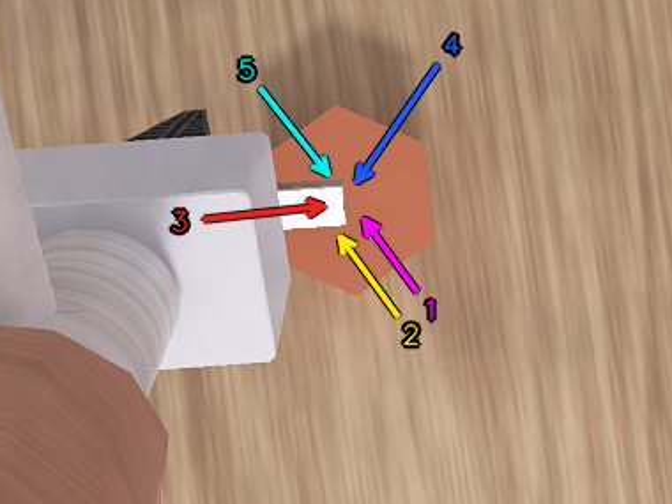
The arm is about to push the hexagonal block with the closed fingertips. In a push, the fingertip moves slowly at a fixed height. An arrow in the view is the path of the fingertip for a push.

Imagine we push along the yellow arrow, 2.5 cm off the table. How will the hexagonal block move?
It slides, and turns clockwise by about 20° (seen from above).

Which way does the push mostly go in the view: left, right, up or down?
up

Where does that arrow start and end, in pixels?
From [397, 315] to [340, 237]
